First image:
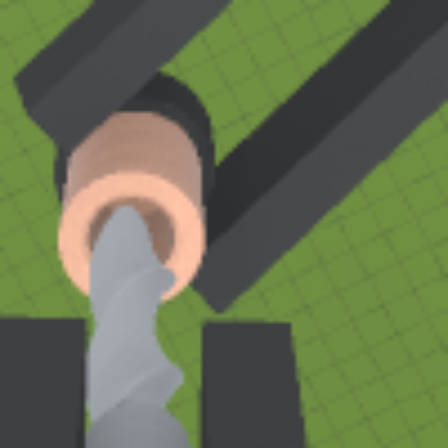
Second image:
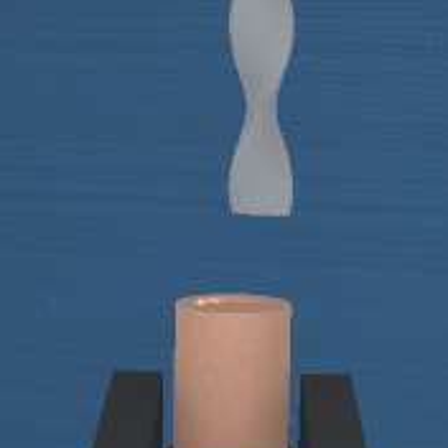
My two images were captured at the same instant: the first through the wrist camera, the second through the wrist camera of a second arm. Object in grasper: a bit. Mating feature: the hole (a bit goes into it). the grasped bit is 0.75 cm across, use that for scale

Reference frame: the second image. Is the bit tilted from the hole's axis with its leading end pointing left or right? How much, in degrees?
right, 1°

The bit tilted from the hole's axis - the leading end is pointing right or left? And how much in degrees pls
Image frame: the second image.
right, 1°

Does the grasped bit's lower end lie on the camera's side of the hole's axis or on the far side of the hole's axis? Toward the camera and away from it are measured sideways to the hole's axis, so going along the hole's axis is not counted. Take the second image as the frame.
camera's side

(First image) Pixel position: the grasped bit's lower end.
[132, 244]

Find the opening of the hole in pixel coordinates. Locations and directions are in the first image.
[131, 241]

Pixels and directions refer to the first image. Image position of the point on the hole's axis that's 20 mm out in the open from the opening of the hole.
[126, 330]

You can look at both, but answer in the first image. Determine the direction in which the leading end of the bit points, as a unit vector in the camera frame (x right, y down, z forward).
[-0.07, -0.21, 0.98]

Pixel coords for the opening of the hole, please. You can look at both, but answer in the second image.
[233, 303]

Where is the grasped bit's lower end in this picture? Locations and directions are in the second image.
[260, 213]

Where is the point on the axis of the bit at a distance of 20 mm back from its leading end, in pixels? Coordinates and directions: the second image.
[261, 41]

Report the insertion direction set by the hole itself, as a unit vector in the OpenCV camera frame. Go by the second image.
[-0.02, 1.00, 0.03]

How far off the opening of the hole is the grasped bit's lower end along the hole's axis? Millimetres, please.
11.0 mm

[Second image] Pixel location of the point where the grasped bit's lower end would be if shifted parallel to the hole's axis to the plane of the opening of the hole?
[258, 307]

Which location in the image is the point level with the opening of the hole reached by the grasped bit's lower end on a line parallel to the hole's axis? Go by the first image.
[134, 199]

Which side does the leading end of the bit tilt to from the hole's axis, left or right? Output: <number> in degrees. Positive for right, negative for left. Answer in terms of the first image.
-1
